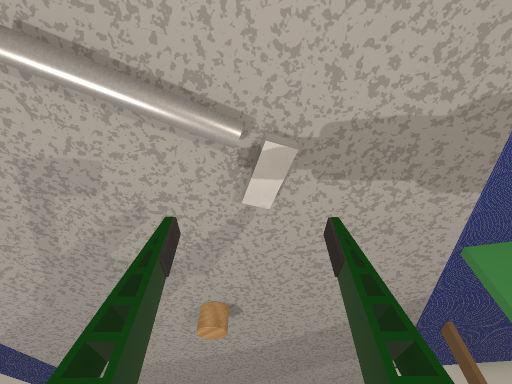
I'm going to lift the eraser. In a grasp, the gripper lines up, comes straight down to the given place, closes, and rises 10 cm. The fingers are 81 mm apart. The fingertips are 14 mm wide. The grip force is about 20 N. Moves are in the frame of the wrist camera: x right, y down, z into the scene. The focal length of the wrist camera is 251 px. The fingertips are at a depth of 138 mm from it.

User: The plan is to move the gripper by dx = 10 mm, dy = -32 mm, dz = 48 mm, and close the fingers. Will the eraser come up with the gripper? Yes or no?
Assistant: Yes

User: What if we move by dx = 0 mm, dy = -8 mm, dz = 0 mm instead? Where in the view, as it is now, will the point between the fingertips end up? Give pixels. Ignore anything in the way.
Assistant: [252, 211]

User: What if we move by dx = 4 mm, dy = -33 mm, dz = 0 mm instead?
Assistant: [259, 166]
